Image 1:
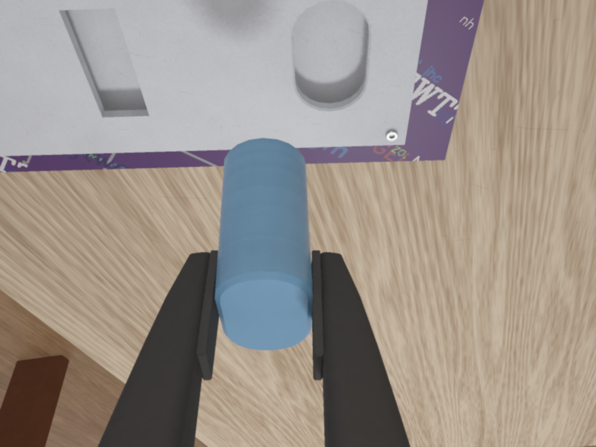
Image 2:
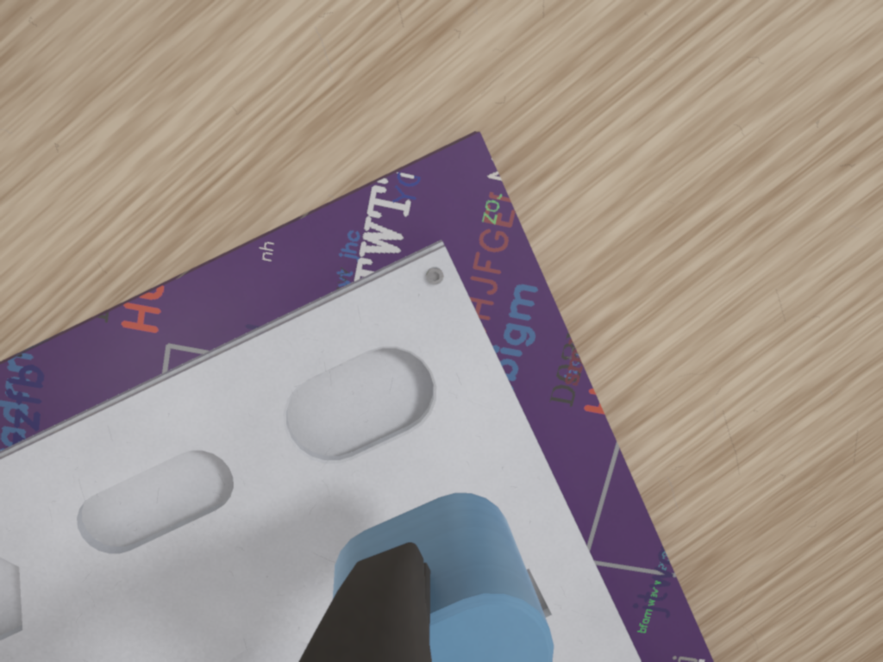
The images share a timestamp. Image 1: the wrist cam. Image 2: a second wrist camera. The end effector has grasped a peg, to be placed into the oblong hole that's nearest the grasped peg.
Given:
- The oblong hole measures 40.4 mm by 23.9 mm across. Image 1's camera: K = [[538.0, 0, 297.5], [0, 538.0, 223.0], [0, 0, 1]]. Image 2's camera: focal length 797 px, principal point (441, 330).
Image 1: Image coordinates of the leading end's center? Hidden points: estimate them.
(266, 184)

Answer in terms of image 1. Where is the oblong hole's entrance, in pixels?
(330, 60)

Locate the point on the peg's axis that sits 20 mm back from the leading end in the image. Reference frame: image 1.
(266, 244)

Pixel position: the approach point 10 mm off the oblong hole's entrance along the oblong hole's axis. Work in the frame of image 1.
(332, 79)

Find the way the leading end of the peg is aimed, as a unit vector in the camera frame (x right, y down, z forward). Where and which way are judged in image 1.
[-0.03, -0.80, 0.60]

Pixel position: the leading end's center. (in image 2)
(422, 554)

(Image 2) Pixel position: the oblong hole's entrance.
(360, 406)

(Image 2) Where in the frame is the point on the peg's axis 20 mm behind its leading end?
(430, 607)

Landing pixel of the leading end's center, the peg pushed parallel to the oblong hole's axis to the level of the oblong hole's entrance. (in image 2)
(413, 459)

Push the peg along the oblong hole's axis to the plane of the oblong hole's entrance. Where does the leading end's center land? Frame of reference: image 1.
(271, 77)

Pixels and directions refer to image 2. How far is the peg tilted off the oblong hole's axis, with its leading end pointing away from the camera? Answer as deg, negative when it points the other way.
2

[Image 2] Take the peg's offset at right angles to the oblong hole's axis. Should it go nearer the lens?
Yes

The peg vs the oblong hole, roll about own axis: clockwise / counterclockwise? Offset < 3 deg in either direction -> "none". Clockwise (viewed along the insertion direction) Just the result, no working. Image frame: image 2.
none

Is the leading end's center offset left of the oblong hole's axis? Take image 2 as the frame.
no

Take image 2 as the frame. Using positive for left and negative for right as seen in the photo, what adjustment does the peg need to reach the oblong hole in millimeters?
+13.7 mm
